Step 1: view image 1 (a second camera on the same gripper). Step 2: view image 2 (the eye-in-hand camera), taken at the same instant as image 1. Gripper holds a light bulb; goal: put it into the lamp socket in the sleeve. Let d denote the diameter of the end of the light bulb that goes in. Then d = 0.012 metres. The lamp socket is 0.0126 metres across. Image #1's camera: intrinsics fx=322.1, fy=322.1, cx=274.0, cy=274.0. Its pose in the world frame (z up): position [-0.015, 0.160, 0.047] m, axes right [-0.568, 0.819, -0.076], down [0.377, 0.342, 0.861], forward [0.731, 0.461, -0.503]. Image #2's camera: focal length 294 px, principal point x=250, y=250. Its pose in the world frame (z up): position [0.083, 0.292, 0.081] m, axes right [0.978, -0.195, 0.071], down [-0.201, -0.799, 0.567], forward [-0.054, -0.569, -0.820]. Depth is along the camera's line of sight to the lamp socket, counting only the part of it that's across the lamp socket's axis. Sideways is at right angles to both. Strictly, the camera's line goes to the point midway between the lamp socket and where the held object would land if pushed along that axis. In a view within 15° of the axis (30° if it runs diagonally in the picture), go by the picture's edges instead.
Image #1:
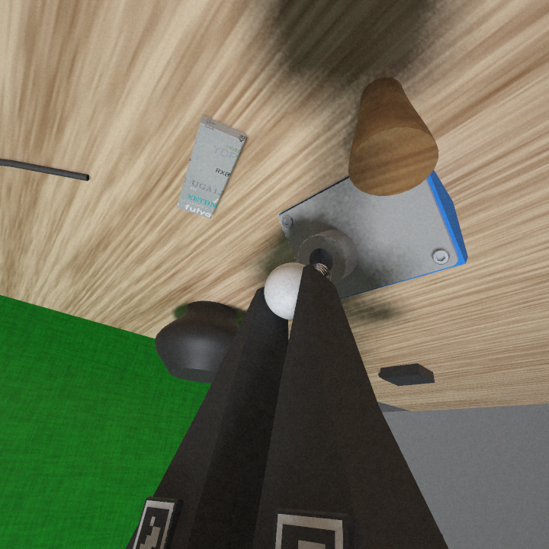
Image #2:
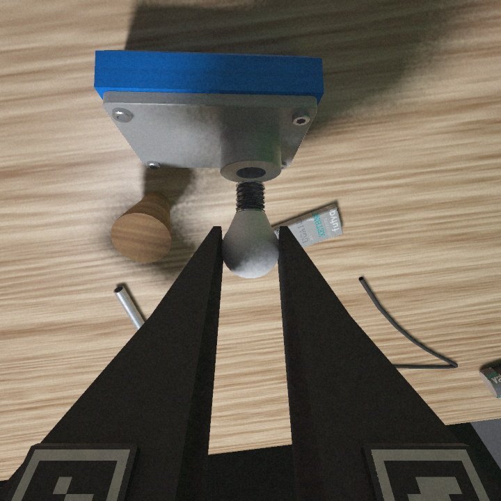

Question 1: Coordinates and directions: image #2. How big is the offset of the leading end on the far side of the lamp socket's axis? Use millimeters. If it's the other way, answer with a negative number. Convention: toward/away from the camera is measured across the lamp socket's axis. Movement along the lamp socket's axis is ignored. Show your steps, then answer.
Image #2: leading end at x=250, y=184, lamp socket at x=251, y=173
Image #1: leading end at x=320, y=275, lamp socket at x=320, y=261
Let g be the gap along the axis, d the offset away from image #2's camera, and s the offset to the right in image #2
s ≈ -0.3 mm
In image #2 it looks 4.5 mm out along the axis: 0.93 g + 0.37 d = 4.5
In image #1 it looks 5.7 mm across the axis (down is positive): -1.0 d - 0.01 s = 5.7
Solving: g = 7.1 mm, d = -5.7 mm
Answer: -5.7
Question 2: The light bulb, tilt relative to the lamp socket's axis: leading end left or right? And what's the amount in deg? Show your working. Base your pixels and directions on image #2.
Leading end at x=250, y=184
30 mm back along its center line: x=250, y=259
If it were straight, that would be at x=252, y=259
The difference has a component of 2.0 px left
At about 2.57 px/mm, that's 2.0 / 2.57 = 0.8 mm
Its rear end leans asin(0.8 / 30) = 2° that way, so its leading end points right
Answer: right, 2 degrees
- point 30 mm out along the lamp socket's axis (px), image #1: x=288, y=277
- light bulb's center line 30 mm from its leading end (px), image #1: x=287, y=294
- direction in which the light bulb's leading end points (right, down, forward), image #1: [0.54, -0.24, 0.81]
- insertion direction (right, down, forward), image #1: [0.55, -0.26, 0.79]
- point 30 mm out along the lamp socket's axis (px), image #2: x=252, y=243
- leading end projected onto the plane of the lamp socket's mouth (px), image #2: x=250, y=167
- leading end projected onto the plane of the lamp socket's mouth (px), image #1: x=326, y=271
